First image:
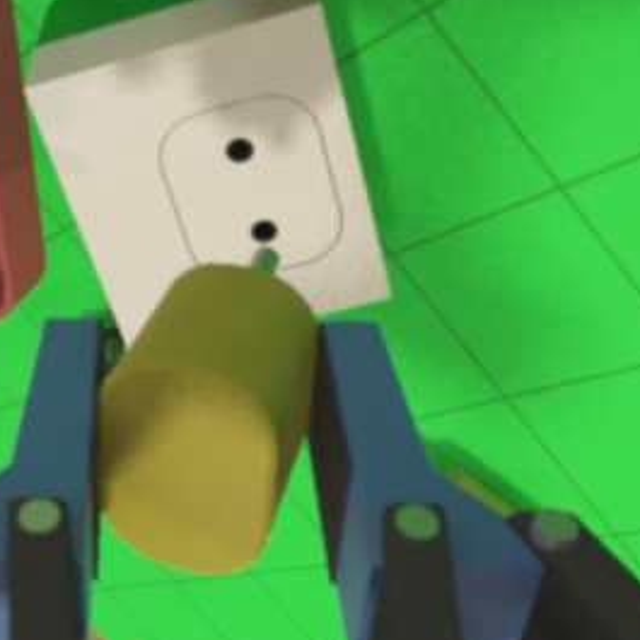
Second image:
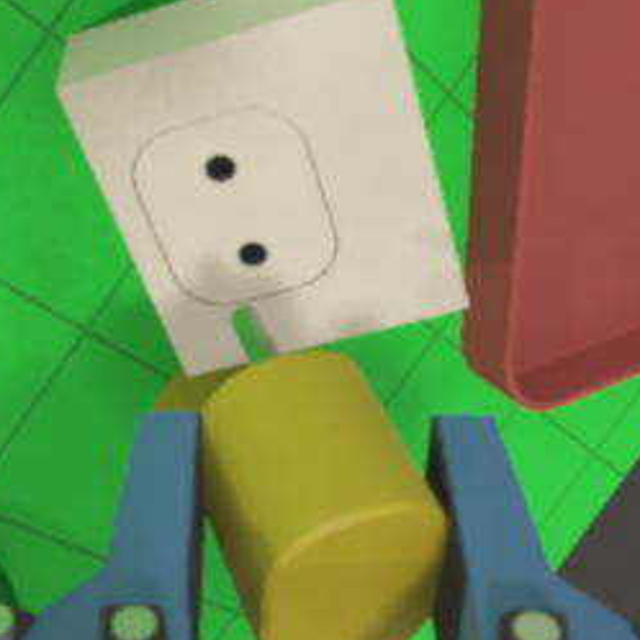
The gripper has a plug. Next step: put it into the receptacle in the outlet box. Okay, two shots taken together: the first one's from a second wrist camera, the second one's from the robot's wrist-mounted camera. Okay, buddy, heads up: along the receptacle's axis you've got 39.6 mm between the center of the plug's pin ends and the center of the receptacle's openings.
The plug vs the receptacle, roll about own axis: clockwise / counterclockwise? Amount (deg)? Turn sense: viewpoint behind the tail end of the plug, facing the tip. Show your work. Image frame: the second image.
Across its tip, its midline runs from [228, 364] to [255, 358]
Matched to the receptacle, that would run from [229, 367] to [254, 355]
So it's rolled about 18° clockwise
Final answer: 18° clockwise
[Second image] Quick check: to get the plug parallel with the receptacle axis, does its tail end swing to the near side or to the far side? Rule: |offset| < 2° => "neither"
Near side
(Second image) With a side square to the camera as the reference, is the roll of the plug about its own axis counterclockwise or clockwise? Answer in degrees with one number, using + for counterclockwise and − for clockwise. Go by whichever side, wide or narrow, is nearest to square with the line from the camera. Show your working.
Across its tip, its midline runs from [228, 364] to [255, 358]
Square to the camera, that would run from [229, 367] to [254, 355]
So it's rolled about 19° clockwise
Final answer: -19
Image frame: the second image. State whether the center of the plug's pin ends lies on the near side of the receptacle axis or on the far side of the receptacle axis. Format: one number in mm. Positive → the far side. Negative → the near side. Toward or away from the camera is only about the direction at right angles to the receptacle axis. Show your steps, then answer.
The second image: tip at [242, 361], receptacle at [237, 212]
The first image: tip at [263, 307], receptacle at [252, 191]
Let g be the gap along the axis, d the offset away from the second image's camera, and s the offset to the right in the second image
s ≈ 0.5 mm
In the second image it looks 22.3 mm out along the axis: 0.55 g + 0.84 d = 22.3
In the first image it looks 19.1 mm out along the axis: 0.5 g - 0.86 d - 0.13 s = 19.1
Solving: g = 39.5 mm, d = 0.7 mm
Final answer: 0.7
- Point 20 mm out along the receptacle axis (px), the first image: [258, 246]
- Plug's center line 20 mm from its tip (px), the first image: [230, 374]
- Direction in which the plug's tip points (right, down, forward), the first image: [0.36, -0.42, 0.83]
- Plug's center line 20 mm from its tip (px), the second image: [288, 458]
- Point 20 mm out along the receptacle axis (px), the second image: [237, 280]
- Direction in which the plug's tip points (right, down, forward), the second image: [-0.30, -0.63, 0.71]
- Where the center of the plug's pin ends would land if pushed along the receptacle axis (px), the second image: [240, 216]
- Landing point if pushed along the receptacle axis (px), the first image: [249, 188]
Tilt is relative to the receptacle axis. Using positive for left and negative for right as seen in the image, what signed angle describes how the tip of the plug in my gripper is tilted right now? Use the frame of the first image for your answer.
-17°
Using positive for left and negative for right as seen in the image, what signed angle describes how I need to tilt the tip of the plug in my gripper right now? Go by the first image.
17°
